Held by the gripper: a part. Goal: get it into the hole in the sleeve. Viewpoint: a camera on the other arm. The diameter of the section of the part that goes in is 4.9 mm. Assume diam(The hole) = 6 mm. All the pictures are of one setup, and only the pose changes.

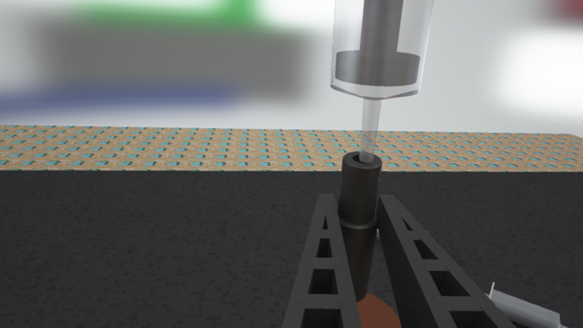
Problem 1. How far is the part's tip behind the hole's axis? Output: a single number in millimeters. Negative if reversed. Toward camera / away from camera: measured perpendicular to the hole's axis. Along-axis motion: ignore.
-1.0
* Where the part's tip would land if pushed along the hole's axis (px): (365, 160)

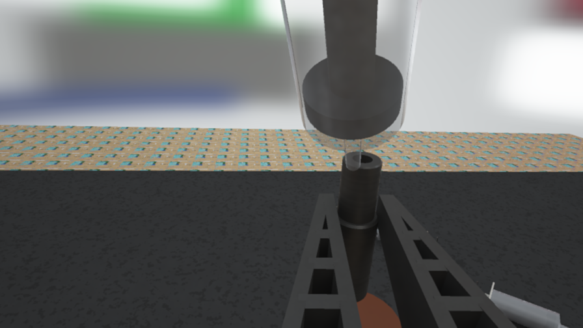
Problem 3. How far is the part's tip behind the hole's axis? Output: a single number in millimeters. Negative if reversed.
-7.4
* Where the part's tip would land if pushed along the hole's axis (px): (352, 168)

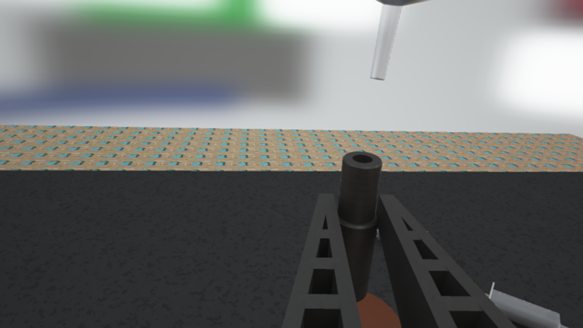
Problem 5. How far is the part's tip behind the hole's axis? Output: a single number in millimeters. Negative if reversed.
0.5
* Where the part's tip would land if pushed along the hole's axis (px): (366, 158)
